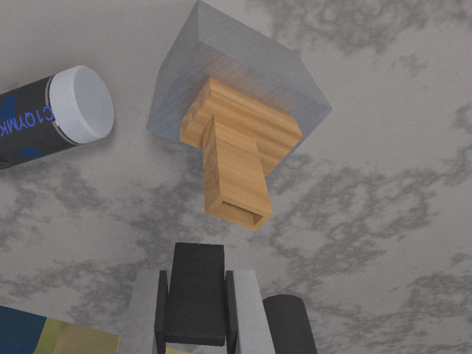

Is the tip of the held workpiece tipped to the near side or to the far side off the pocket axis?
Far side
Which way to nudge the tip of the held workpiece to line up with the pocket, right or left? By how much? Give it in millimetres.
Right, 14.5 mm
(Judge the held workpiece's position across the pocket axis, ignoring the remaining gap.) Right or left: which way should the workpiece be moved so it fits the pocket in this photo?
right
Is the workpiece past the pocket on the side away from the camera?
Yes
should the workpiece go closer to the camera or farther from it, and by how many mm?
closer to the camera, 0.9 mm
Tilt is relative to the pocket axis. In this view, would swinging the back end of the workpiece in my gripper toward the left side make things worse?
Yes
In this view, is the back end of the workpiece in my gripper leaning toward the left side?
Yes
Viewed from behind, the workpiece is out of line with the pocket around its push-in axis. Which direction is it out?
Counterclockwise
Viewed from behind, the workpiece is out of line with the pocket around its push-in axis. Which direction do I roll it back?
Clockwise
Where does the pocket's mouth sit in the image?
(239, 213)
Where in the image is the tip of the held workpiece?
(199, 247)
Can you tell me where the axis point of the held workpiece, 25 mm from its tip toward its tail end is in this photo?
(194, 331)
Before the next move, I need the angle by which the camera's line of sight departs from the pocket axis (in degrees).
52°
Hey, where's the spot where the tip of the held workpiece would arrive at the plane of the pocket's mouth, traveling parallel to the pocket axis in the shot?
(199, 217)
